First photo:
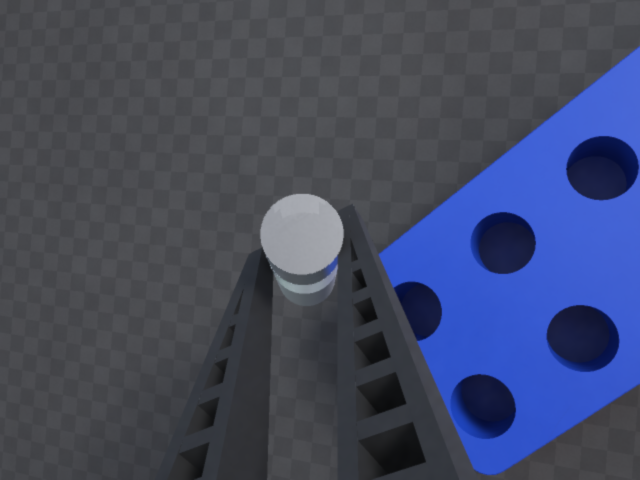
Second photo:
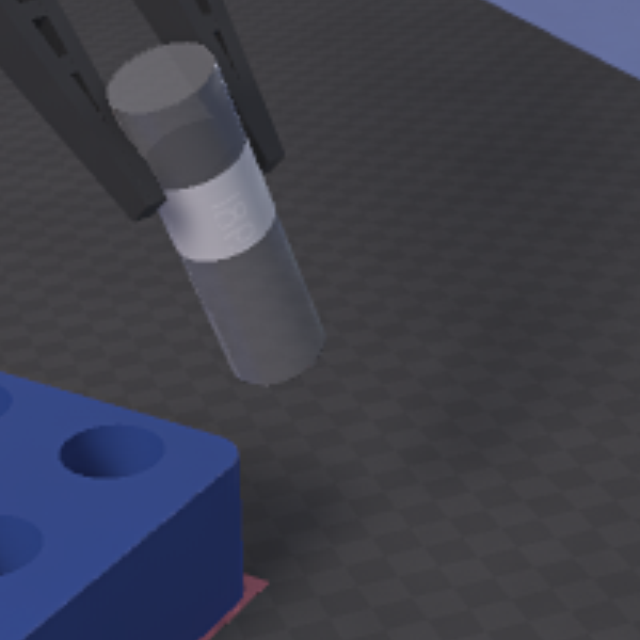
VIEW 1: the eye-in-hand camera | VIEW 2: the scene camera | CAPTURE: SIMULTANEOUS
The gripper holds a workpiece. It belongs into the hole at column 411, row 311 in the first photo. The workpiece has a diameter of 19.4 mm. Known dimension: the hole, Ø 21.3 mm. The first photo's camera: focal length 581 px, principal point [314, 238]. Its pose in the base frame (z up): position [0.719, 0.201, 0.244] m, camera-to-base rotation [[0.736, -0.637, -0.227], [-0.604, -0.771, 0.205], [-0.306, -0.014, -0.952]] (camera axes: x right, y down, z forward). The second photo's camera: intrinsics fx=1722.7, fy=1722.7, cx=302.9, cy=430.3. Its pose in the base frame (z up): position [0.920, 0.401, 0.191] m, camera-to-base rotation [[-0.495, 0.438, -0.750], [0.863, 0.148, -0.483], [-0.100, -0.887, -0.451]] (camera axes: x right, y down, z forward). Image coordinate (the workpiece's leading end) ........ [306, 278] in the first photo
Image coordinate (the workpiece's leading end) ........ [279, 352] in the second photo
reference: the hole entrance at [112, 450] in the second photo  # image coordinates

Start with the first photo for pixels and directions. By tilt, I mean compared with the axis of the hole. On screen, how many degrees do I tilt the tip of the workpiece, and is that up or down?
7°, up
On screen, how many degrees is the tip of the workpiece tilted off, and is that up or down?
7°, down
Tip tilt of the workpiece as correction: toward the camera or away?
As correction, the tip should be tilted 21° toward the camera.
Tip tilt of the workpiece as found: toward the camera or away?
As found, the tip is tilted 21° away from the camera.
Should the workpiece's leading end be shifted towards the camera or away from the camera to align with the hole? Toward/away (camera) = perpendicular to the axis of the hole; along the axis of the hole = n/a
towards
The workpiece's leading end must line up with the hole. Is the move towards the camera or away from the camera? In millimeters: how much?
32 mm towards
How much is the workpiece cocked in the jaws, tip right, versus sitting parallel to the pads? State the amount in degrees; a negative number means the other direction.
-22
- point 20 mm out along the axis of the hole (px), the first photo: [398, 312]
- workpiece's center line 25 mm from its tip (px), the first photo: [305, 265]
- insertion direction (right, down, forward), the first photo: [0.36, 0.09, 0.93]
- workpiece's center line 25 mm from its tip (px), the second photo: [238, 257]
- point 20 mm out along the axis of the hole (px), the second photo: [105, 362]
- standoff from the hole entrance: 21 mm
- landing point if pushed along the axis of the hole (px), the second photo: [281, 444]
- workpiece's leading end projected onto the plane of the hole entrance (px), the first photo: [327, 279]
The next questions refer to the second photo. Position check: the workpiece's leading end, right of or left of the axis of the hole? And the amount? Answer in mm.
34 mm right
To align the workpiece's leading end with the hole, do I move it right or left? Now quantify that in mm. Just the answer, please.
34 mm left
